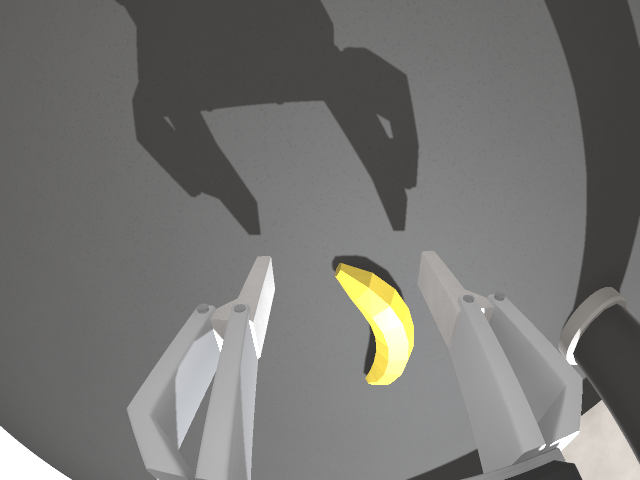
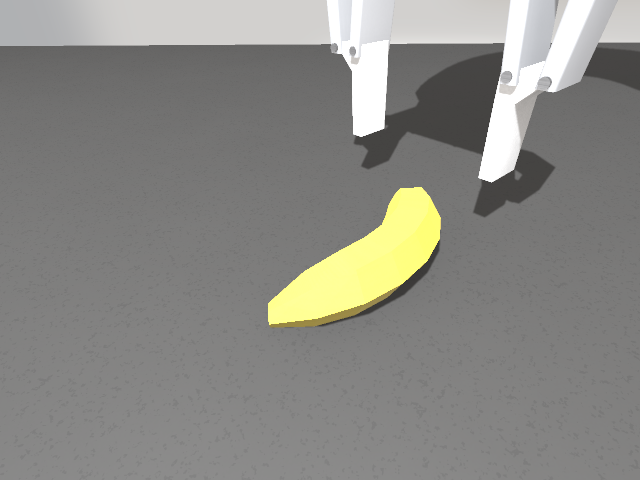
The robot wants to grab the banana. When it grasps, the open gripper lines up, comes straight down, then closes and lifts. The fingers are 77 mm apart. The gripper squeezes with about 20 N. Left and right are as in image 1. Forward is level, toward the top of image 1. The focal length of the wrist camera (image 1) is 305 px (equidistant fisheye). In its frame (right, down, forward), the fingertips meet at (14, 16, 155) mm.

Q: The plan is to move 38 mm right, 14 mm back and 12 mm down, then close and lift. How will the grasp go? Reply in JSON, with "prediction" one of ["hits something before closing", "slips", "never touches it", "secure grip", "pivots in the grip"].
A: {"prediction": "slips"}
